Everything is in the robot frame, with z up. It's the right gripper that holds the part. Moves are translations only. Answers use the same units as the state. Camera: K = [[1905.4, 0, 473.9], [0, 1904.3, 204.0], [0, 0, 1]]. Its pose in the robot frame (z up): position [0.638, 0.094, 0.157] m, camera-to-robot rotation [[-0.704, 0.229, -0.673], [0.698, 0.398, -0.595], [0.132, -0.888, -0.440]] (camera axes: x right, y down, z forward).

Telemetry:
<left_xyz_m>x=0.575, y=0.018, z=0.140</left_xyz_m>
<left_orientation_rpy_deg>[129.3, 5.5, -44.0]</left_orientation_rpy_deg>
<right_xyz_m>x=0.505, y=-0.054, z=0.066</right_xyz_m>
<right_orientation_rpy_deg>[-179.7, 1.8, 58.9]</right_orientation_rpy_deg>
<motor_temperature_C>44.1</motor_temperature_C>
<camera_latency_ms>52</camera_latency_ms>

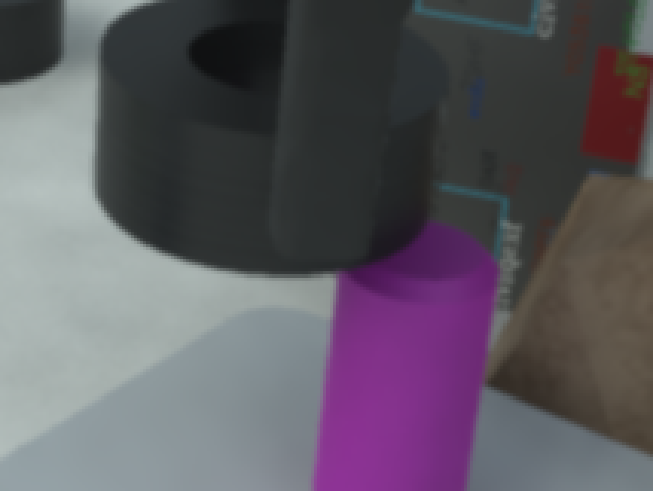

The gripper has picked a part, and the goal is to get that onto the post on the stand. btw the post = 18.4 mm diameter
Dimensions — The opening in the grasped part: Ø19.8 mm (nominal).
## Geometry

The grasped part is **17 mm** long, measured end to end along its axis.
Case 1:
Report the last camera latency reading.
52 ms

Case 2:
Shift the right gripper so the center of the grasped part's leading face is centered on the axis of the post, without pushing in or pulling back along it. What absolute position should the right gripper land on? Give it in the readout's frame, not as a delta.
x=0.497, y=-0.035, z=0.066
